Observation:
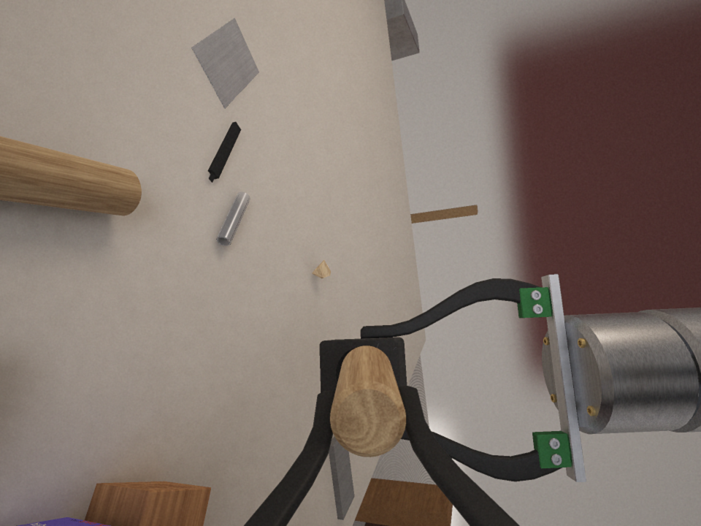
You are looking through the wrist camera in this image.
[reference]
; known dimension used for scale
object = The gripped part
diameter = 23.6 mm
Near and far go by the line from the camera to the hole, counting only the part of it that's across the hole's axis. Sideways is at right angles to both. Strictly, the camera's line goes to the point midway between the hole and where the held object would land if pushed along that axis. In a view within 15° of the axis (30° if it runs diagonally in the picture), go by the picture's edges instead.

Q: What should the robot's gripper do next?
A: Tilt the gripped part's tail end 13 deg up in the image and 13 deg away from the camera, pivoting on its tip. Move the gripped part 11.2 mm away from the camera. Then guide it straight in.
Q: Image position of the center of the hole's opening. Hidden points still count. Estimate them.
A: [361, 374]
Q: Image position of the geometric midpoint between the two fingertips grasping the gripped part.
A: [367, 391]
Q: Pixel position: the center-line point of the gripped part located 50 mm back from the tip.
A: [367, 407]
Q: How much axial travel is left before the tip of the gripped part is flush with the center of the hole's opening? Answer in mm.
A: 23.9 mm
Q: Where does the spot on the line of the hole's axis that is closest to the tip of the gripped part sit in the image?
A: [346, 381]
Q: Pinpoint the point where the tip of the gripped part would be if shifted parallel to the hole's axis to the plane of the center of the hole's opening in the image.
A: [379, 365]
